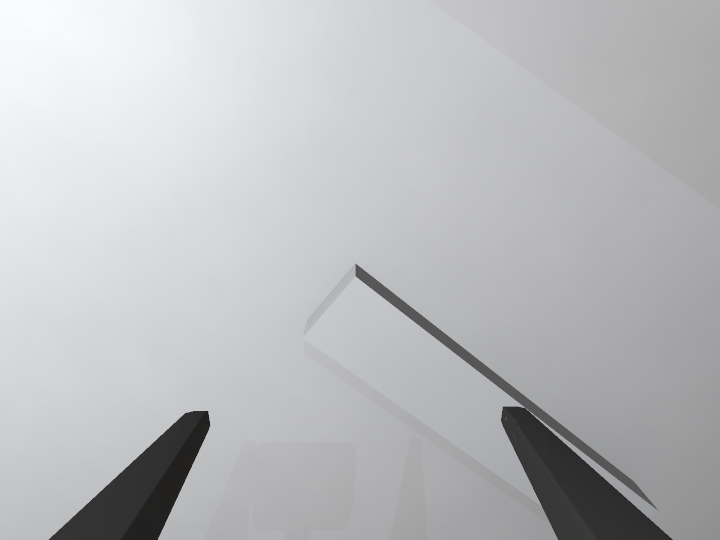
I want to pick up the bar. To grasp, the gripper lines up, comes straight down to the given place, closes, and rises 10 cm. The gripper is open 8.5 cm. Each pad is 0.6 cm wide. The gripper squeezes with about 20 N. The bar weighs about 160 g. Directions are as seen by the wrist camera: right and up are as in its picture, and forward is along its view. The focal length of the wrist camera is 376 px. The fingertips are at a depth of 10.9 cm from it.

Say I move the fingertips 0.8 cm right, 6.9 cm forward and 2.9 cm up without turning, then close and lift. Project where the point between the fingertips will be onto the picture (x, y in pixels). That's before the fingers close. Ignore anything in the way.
(374, 297)

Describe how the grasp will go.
It slips out as the fingers close.
